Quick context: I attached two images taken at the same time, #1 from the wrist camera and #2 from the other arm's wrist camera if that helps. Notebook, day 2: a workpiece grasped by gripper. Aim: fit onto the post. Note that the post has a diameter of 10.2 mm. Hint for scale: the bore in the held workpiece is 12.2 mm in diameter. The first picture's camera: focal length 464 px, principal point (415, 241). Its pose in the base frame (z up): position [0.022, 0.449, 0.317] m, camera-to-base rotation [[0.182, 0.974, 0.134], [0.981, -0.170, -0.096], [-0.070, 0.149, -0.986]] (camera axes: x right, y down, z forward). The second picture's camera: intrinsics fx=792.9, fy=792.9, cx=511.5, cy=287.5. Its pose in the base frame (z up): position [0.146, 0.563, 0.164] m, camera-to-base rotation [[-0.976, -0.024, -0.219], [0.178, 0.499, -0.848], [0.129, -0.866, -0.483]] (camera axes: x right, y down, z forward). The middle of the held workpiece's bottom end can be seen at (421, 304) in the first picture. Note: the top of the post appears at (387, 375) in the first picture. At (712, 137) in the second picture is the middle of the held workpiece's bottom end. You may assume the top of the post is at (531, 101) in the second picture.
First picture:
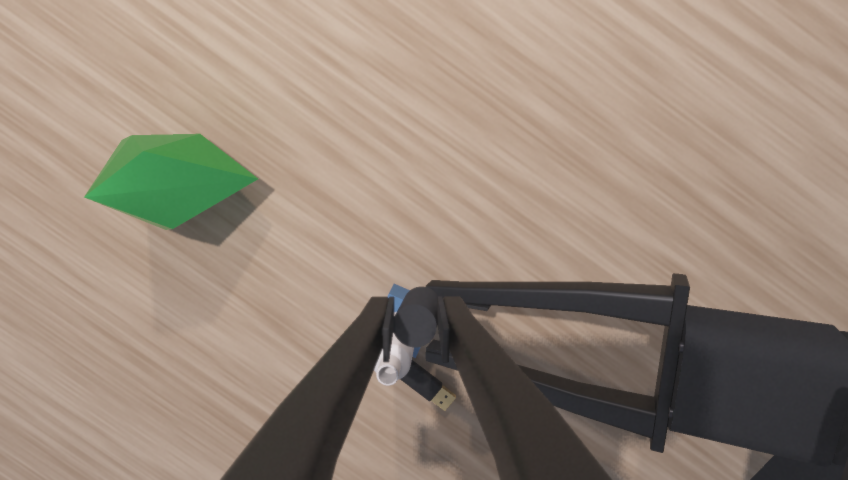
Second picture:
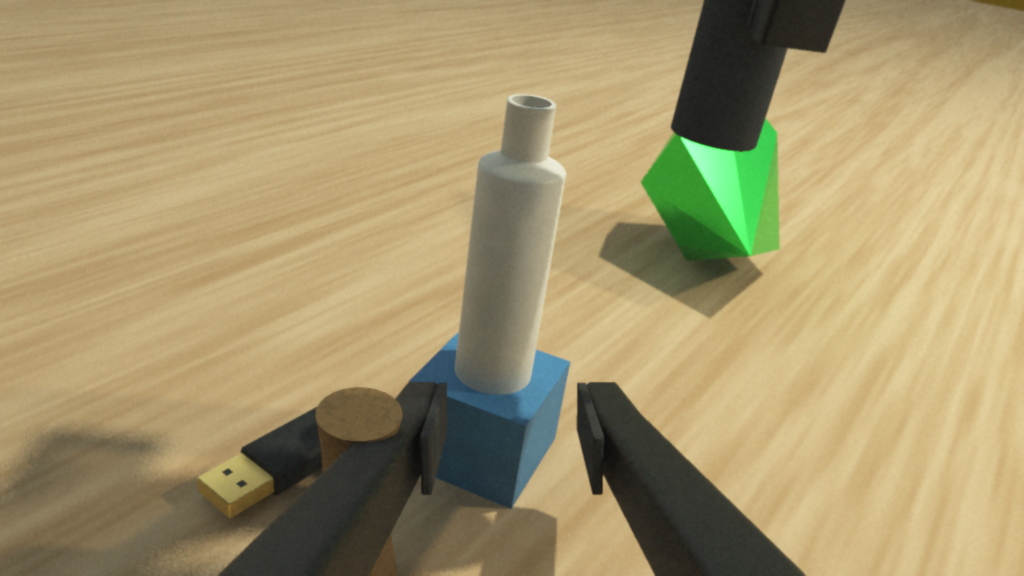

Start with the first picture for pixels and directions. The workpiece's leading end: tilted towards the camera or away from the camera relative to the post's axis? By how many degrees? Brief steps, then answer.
Leading end at (421, 304)
30 mm back along its center line: (414, 324)
If it were straight, that would be at (417, 327)
The difference has a component of 2.2 px towards the camera
At about 2.57 px/mm, that's 2.2 / 2.57 = 0.9 mm
Its rear end leans asin(0.9 / 30) = 2° that way, so its leading end points away from the camera
Answer: 2 degrees away
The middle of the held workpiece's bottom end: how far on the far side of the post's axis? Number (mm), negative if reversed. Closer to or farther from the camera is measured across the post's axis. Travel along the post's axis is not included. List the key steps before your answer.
The first picture: leading end at (421, 304), post at (387, 375)
The second picture: leading end at (712, 137), post at (531, 101)
Let g be the gap along the axis, d the offset away from the first picture's camera, and s the offset to the right in the first picture
s ≈ 6.8 mm
In the first picture it looks -32.5 mm out along the axis: 0.43 g + 0.9 d - 0.03 s = -32.5
In the second picture it looks -1.7 mm out along the axis: 0.96 g + 0.05 d - 0.26 s = -1.7
Solving: g = 2.0 mm, d = -36.8 mm
Answer: -36.8
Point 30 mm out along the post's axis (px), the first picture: (377, 408)
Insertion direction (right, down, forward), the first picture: [0.07, -0.15, 0.99]
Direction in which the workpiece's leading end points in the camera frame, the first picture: [0.10, -0.11, 0.99]
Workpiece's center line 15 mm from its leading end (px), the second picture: (735, 57)
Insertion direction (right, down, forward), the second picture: [-0.13, 0.87, 0.48]
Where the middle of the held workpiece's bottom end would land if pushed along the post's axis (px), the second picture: (710, 147)
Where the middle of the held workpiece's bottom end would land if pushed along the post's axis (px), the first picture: (422, 303)
